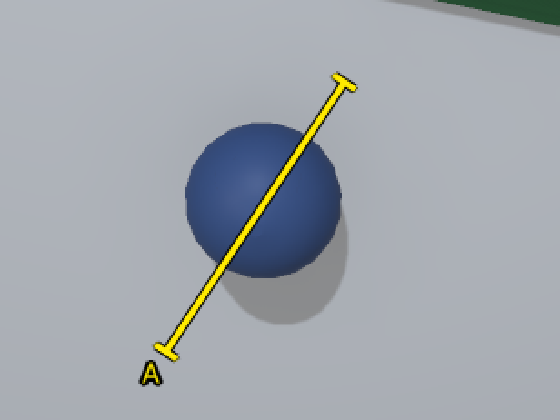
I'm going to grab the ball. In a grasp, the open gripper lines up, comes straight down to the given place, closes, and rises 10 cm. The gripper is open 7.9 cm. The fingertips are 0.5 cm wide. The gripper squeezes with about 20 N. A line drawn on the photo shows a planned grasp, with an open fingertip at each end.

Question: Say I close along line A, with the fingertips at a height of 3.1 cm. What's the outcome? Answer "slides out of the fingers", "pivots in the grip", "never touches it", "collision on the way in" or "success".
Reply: slides out of the fingers
